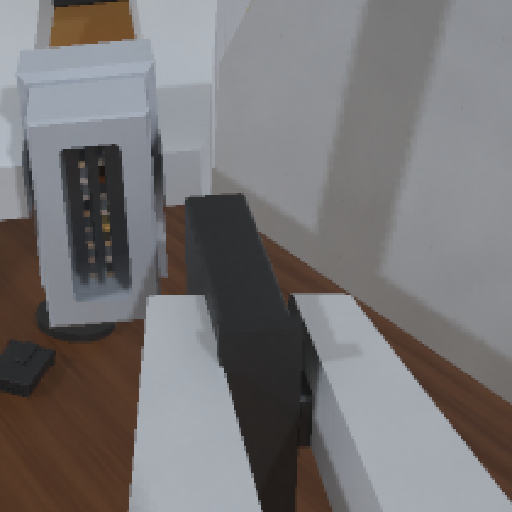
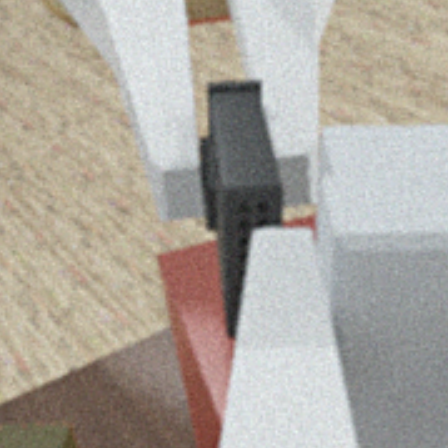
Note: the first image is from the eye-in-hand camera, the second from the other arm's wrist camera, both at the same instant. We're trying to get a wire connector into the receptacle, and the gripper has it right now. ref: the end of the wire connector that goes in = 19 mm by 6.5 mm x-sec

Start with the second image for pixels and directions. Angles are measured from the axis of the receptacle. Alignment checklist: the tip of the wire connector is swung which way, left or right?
right

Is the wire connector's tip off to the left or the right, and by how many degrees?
The right, 2°

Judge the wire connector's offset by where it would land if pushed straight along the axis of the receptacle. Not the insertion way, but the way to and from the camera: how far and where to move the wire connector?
2.4 mm closer to the camera

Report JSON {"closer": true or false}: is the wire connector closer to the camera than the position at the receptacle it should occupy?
{"closer": false}

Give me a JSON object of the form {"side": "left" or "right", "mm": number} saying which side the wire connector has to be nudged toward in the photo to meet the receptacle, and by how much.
{"side": "right", "mm": 13.5}

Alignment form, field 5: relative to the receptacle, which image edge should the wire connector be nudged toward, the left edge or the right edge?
Right edge

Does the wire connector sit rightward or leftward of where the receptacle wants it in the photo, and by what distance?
Leftward, 13.5 mm
